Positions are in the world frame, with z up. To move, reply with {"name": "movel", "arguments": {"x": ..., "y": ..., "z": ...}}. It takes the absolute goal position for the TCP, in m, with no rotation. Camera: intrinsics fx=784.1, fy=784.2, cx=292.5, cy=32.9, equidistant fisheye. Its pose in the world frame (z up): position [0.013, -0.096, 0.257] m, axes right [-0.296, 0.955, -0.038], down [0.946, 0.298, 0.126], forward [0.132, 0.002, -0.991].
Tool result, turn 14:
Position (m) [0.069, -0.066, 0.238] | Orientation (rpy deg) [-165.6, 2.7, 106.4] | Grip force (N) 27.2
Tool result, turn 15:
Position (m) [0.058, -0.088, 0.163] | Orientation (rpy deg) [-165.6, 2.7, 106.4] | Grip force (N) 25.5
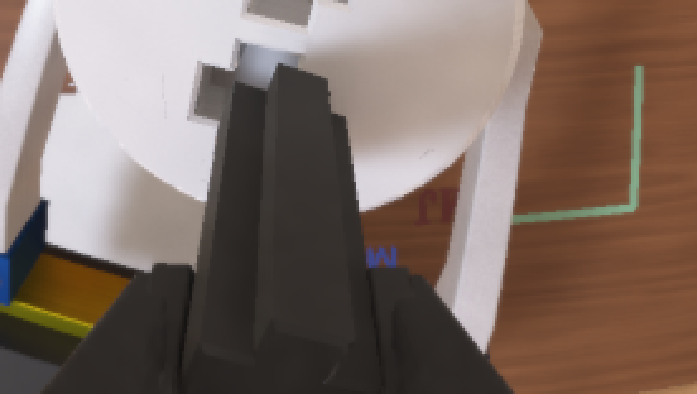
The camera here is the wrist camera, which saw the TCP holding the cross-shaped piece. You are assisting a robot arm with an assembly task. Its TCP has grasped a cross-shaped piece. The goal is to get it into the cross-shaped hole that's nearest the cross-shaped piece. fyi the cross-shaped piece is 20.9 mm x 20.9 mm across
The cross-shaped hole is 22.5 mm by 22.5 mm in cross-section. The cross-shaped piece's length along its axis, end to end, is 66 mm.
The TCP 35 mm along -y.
{"name": "movel", "arguments": {"x": 0.058, "y": -0.123, "z": 0.163}}

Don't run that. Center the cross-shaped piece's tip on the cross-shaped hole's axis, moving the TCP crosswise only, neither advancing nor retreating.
{"name": "movel", "arguments": {"x": 0.058, "y": -0.093, "z": 0.163}}

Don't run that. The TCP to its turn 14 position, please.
{"name": "movel", "arguments": {"x": 0.069, "y": -0.066, "z": 0.238}}
